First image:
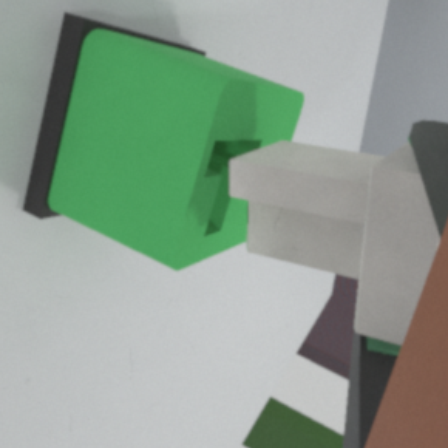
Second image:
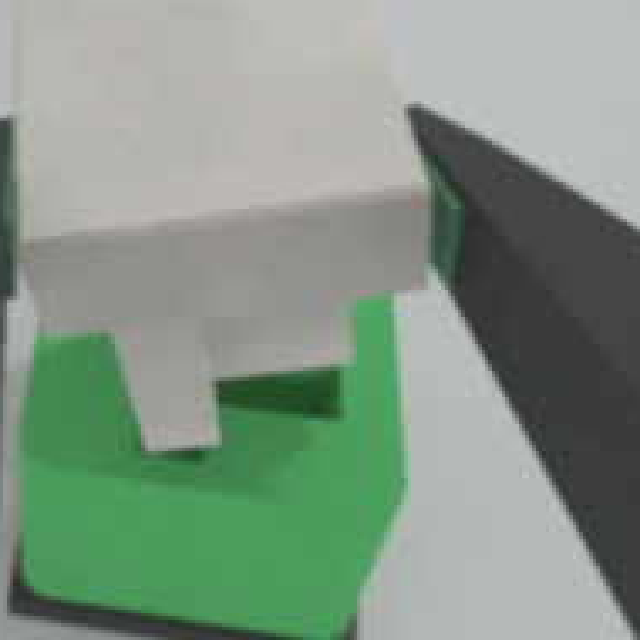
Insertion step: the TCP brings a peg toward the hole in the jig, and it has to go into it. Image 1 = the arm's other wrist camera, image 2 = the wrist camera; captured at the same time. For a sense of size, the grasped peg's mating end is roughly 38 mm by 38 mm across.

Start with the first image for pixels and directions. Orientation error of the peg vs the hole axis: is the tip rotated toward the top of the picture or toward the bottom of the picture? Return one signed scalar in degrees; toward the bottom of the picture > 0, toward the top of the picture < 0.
+11
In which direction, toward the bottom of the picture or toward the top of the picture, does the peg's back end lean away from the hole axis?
Up
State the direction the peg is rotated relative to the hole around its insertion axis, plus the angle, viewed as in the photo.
counterclockwise, 9°
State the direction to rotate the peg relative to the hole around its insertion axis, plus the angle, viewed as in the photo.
clockwise, 9°
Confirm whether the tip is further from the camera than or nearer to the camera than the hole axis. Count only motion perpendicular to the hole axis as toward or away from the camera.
Nearer
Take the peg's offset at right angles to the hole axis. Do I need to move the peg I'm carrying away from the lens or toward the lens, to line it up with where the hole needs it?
I need to move it away from the lens.
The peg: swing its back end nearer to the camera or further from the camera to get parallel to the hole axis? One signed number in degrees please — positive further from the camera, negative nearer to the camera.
+6
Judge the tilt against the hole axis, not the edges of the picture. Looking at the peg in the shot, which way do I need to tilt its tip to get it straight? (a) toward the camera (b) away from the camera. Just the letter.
a
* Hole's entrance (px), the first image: (226, 187)
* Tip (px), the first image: (254, 198)
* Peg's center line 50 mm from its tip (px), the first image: (384, 225)
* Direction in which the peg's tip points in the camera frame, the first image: [-0.92, -0.18, 0.34]
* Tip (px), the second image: (242, 349)
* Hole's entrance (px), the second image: (241, 378)
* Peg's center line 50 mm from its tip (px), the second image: (212, 177)
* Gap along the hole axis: 13.2 mm
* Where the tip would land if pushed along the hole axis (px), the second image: (234, 388)
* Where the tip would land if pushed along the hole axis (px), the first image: (224, 185)
